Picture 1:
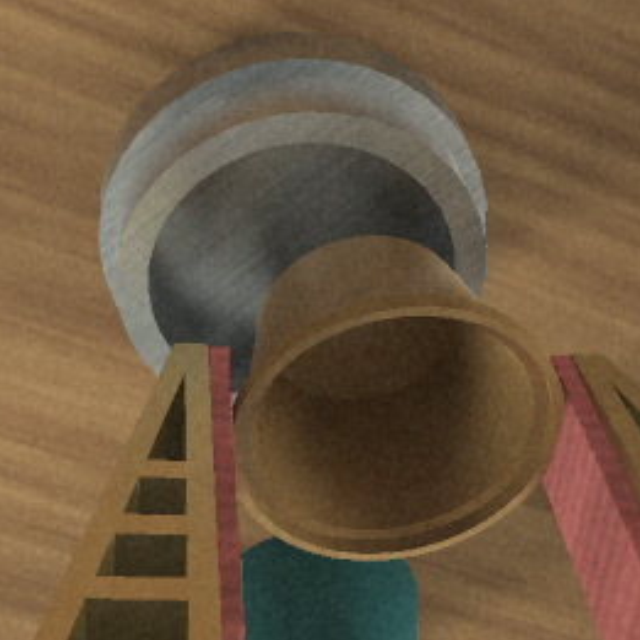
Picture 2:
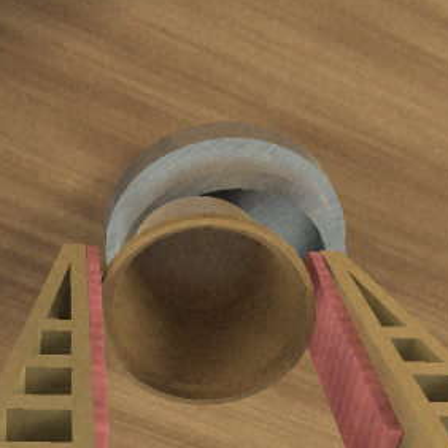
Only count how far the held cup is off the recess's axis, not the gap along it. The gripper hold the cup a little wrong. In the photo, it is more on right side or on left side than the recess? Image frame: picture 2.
Left side
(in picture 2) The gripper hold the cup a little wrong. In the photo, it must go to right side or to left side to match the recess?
Right side
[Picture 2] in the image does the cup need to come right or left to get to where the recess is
right
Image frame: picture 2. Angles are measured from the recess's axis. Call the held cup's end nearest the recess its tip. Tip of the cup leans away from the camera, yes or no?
Yes
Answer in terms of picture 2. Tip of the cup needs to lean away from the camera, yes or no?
No
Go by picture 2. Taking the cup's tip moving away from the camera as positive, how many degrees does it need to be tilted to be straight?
-4°
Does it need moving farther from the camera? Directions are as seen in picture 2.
Yes.
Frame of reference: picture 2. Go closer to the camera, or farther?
Farther.
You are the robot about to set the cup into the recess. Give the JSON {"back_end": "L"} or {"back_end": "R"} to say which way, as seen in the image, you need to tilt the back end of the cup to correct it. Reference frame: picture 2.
{"back_end": "R"}
